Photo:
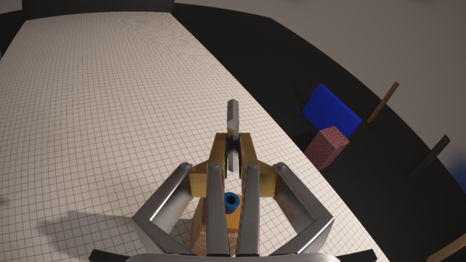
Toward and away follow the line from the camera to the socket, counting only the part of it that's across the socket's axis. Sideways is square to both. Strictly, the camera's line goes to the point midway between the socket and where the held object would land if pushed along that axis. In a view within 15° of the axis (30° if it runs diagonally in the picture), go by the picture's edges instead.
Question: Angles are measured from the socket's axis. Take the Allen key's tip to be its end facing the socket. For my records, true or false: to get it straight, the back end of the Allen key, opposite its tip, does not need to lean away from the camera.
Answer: False
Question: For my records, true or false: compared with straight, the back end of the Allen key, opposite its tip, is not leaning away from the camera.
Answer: True
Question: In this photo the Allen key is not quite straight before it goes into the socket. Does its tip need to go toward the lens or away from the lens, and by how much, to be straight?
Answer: Toward the lens, 8°
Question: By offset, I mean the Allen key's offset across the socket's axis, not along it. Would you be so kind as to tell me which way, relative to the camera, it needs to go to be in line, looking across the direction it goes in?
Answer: Toward the camera
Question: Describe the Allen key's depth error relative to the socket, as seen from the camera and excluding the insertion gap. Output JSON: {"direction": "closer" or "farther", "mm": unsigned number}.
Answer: {"direction": "farther", "mm": 12}
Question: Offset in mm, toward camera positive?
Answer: -12 mm
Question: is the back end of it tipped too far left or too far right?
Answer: left
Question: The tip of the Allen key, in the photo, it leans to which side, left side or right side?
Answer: right
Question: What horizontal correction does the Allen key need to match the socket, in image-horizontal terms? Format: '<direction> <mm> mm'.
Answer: right 11 mm
